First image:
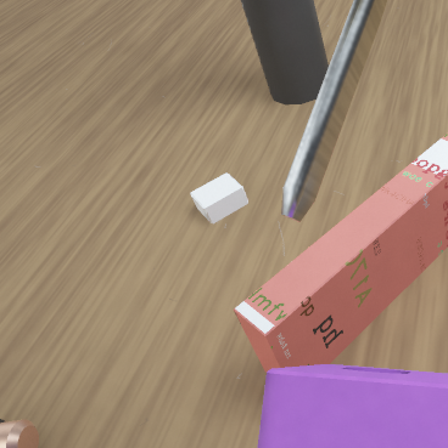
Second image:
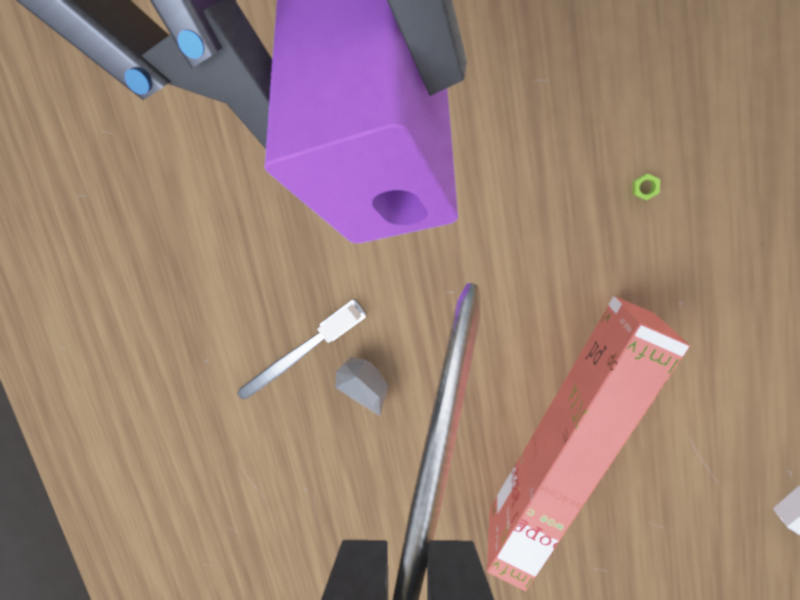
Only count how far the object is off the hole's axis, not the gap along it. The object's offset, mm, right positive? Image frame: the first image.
-15.4 mm
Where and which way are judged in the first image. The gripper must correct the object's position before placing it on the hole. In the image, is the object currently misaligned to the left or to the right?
To the left
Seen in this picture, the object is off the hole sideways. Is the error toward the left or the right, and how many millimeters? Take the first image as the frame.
Toward the left, 15.4 mm
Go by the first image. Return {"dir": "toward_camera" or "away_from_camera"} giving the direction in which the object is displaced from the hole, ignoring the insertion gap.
{"dir": "toward_camera"}
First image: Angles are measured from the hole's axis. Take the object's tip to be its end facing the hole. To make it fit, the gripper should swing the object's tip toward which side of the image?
Right
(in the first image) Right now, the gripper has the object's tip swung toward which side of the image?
Left
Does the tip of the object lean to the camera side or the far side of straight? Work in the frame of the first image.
It leans to the far side, by 8°.
